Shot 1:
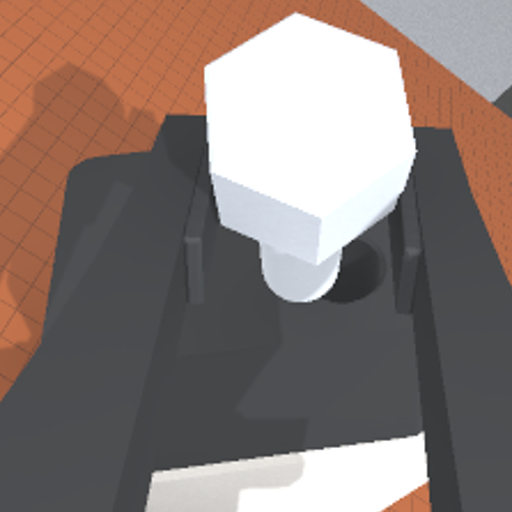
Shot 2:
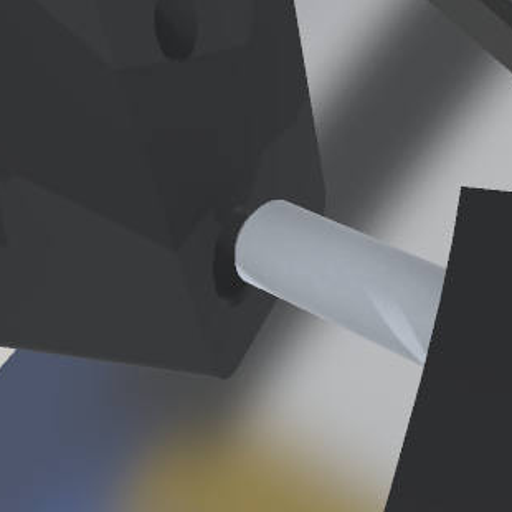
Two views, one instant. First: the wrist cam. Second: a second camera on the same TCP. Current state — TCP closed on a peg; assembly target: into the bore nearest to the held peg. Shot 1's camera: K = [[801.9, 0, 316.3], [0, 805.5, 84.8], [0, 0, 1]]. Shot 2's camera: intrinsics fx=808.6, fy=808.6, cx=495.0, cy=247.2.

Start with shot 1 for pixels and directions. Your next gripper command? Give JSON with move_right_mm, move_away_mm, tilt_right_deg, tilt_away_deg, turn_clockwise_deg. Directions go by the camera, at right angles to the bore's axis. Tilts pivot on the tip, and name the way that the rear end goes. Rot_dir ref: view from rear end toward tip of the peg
{"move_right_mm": 7.8, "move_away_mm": 4.8, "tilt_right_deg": -3, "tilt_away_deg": 20, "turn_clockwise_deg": 0}
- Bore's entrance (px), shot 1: (342, 265)
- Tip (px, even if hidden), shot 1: (300, 266)
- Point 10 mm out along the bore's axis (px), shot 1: (341, 232)
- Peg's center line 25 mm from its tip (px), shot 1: (302, 218)
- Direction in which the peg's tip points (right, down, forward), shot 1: [-0.03, 0.49, 0.87]
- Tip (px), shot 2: (260, 238)
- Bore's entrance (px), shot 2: (238, 256)
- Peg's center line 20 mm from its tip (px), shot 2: (364, 285)
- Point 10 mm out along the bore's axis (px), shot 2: (295, 263)
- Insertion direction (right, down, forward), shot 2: [-0.98, -0.11, 0.14]
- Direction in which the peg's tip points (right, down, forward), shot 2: [-0.86, -0.34, 0.37]
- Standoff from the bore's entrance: 7.2 mm
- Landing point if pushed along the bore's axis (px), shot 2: (216, 233)
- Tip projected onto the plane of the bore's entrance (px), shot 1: (302, 290)
